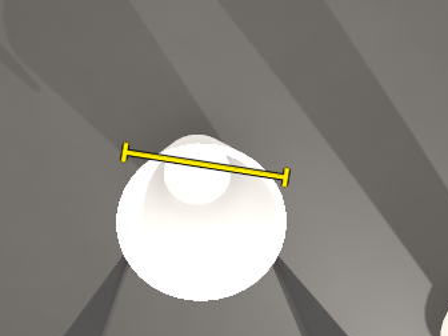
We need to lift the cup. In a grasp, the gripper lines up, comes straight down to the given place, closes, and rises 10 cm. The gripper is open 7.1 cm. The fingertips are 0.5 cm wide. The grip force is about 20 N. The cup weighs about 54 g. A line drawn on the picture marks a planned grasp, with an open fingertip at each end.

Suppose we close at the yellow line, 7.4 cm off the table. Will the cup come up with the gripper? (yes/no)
no
